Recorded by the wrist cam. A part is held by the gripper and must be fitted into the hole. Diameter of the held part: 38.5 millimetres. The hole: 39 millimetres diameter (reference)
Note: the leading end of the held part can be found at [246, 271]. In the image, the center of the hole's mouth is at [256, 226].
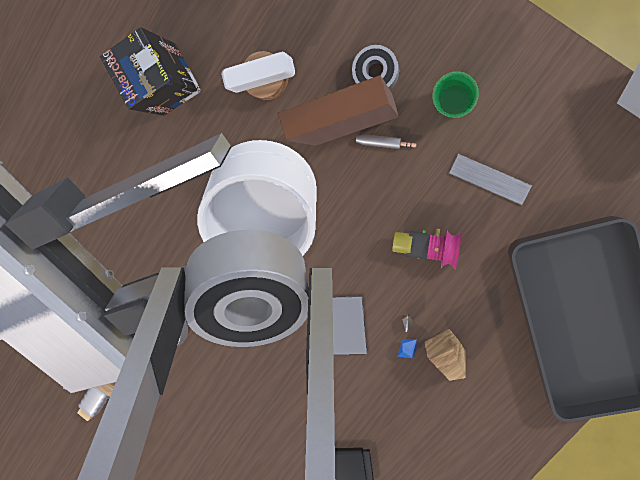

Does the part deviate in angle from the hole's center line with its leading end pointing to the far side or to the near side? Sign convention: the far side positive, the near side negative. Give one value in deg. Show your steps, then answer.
Leading end at [246, 271]
10 mm back along its center line: [247, 295]
If it were straight, that would be at [242, 291]
The difference has a component of 3.4 px to the far side
At about 2.39 px/mm, that's 3.4 / 2.39 = 1.4 mm
Its rear end leans asin(1.4 / 10) = 8° that way, so its leading end points to the near side
=> -8
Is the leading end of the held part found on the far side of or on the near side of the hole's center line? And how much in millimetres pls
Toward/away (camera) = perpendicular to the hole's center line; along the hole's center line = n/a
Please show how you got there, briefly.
Leading end at [246, 271], hole at [256, 226]
Gap along the axis ≈ 31.0 mm
Pushed straight in, it lands at [256, 219]
Its miss has a component of 6.9 px to the near side
Scale that way ≈ 2.19 px/mm
Offset = 6.9 / 2.19 = 3.2 mm
=> 3.2 mm to the near side
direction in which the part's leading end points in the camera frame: [-0.13, -0.71, 0.69]
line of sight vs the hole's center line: 35°
